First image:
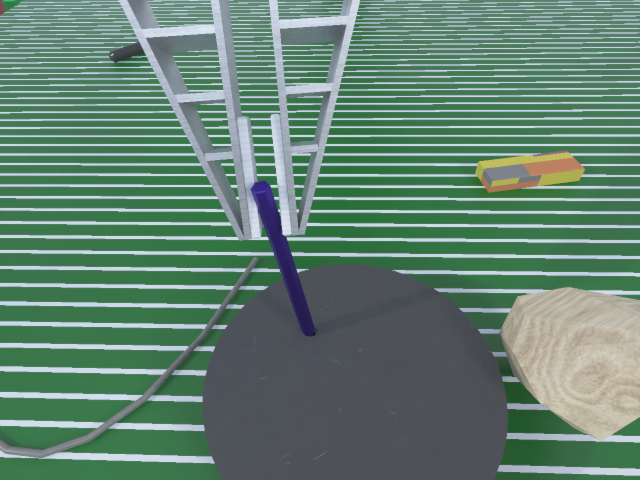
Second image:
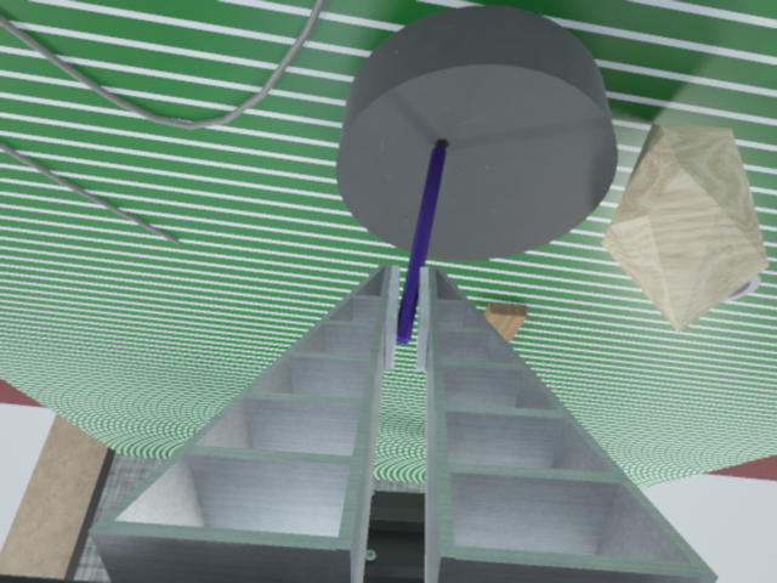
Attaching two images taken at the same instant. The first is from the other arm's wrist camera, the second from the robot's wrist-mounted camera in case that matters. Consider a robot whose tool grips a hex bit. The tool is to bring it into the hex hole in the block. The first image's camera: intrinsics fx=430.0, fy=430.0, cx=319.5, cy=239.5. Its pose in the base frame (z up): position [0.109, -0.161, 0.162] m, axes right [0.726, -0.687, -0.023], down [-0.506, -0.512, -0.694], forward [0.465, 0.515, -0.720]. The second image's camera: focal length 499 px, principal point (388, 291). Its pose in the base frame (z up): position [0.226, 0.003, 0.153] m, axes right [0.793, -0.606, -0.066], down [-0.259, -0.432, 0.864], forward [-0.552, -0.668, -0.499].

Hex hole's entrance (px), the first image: (310, 330)
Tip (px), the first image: (308, 330)
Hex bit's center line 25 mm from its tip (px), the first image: (295, 290)
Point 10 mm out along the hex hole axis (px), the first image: (309, 314)
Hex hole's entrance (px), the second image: (441, 144)
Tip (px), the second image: (439, 150)
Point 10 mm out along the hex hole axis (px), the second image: (441, 167)
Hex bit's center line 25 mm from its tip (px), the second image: (427, 210)
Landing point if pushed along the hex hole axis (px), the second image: (439, 146)
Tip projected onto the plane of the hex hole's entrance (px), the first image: (308, 333)
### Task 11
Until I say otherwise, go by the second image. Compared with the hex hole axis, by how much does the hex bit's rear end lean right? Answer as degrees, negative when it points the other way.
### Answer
-7
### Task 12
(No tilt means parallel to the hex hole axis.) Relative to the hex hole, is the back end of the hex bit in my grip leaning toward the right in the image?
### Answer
No
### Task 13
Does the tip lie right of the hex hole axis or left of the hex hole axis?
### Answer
Left
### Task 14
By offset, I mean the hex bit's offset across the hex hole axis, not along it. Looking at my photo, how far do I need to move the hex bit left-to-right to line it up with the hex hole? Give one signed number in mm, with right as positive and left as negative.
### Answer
+0.8 mm
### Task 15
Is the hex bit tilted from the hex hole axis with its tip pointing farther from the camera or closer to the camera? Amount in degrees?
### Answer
1° closer
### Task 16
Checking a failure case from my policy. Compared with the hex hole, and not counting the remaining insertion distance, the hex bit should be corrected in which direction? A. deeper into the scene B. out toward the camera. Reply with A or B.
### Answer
B
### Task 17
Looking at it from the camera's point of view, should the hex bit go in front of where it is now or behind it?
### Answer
front
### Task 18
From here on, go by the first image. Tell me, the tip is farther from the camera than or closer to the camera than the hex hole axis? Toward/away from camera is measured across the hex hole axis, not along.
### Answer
Closer
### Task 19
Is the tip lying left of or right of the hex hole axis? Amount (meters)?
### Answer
0.0007 m left
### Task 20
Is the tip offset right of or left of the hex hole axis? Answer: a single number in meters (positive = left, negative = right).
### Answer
0.0007
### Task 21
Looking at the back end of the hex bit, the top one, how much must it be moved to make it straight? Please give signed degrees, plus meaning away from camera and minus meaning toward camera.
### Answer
+2°
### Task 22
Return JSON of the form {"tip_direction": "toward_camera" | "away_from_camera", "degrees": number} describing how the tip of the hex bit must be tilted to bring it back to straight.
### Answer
{"tip_direction": "toward_camera", "degrees": 2}
